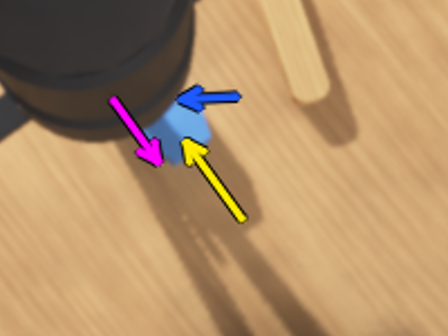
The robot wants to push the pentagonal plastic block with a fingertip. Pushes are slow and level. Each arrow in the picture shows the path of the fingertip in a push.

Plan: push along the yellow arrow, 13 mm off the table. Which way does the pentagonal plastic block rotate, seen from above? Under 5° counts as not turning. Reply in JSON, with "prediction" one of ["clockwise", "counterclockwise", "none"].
{"prediction": "none"}

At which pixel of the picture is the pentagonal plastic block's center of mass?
(175, 128)

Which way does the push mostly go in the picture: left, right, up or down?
up
